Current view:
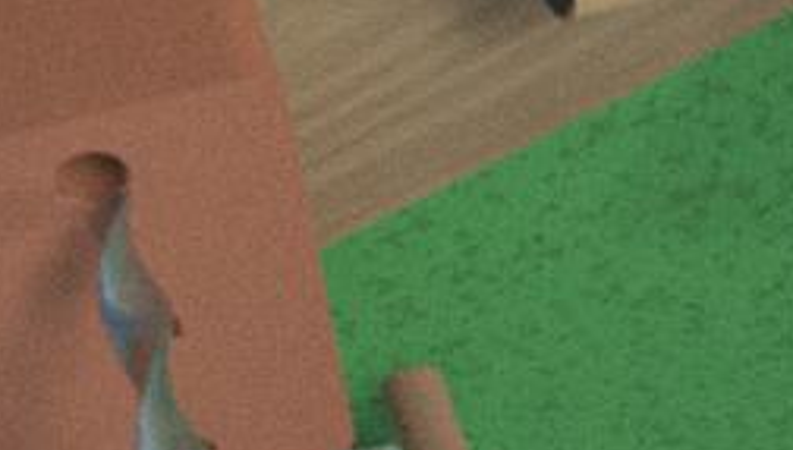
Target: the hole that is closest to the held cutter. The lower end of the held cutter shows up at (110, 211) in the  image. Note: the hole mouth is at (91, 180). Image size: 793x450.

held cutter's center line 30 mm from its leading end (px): (163, 419)
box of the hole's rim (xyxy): [56, 154, 127, 204]
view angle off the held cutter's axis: 50 degrees
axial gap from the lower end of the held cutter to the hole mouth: 3.3 mm
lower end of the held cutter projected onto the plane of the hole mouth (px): (108, 193)
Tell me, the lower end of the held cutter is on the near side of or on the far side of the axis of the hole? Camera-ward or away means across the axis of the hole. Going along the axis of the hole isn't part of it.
far side
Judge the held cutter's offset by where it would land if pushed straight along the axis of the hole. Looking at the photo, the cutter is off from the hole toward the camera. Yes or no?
No
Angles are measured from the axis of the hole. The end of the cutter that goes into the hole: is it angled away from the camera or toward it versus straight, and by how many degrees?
Toward the camera, 3°
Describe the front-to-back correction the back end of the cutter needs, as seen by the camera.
Leaning toward the camera
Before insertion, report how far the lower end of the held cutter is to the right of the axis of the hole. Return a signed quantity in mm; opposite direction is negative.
1.9
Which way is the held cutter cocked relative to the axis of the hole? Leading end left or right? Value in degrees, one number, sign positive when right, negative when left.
-5
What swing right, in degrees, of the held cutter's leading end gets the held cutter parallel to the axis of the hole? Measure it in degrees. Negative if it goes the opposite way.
5
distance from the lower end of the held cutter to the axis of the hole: 3.3 mm
